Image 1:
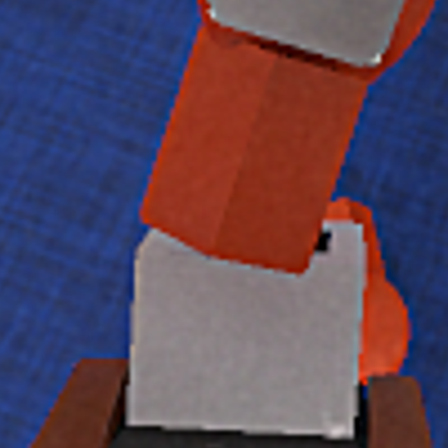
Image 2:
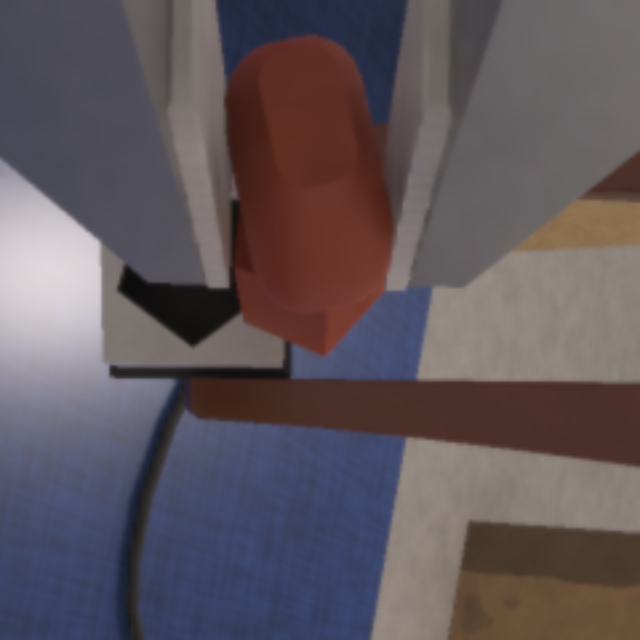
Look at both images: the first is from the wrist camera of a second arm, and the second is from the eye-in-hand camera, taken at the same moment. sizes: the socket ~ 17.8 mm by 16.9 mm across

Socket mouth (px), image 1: (257, 236)
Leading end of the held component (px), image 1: (225, 244)
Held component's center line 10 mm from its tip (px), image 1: (256, 149)
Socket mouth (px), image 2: (192, 266)
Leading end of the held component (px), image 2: (308, 287)
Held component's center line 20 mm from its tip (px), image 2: (308, 222)
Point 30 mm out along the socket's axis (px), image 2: (176, 235)
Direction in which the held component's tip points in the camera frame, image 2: [0.01, 0.06, 1.00]
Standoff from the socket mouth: 2.0 mm
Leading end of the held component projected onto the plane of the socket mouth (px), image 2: (308, 288)
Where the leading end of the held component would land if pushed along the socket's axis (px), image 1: (224, 264)
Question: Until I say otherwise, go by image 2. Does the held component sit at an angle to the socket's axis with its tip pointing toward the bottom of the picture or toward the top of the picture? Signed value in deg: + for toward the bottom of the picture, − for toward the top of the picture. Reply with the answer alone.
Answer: 14
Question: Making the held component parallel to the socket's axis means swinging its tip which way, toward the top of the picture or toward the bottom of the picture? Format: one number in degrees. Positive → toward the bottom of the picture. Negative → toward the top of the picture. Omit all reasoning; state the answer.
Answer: -14
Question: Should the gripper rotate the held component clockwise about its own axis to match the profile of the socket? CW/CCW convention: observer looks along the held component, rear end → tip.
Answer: Yes
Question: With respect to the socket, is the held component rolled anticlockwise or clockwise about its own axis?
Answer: Anticlockwise
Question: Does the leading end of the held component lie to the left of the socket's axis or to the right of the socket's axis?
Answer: Right
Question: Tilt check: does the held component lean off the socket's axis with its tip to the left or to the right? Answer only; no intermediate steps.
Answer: Right
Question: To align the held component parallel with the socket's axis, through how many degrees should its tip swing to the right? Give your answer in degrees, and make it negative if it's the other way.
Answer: -2
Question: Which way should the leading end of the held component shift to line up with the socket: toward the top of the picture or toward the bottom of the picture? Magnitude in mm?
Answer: 2.6 mm up
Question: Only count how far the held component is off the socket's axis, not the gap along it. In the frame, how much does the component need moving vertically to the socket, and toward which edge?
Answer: 2.6 mm, toward the top edge
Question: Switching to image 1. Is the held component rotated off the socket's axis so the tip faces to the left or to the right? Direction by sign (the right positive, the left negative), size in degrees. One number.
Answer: -15
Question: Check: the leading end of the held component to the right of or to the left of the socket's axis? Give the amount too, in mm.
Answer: 3.3 mm left
